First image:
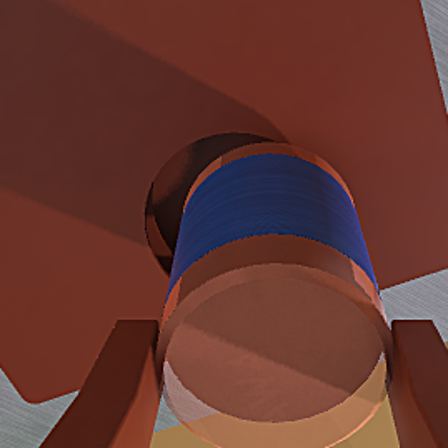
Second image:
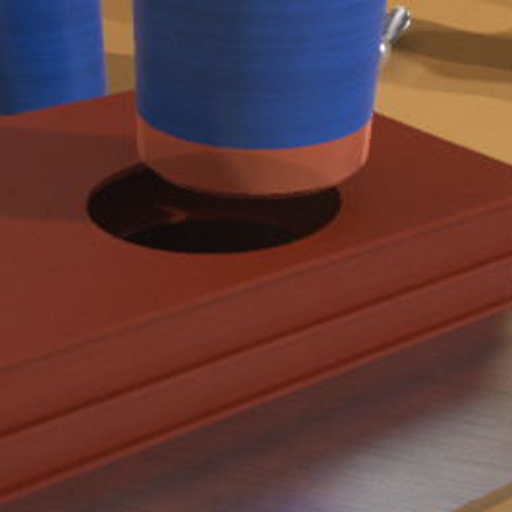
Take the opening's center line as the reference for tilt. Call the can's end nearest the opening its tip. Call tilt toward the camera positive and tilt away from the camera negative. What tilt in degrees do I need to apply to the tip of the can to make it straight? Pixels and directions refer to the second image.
+1.7°
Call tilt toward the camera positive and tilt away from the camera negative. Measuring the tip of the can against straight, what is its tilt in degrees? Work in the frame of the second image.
-1.7°
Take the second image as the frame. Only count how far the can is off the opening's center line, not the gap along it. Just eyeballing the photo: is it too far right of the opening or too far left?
It's too far right.
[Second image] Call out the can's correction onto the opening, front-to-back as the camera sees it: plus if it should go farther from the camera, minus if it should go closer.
-5 mm
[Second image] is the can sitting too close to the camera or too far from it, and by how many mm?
too far from the camera, 5 mm
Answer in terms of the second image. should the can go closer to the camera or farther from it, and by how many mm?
closer to the camera, 5 mm
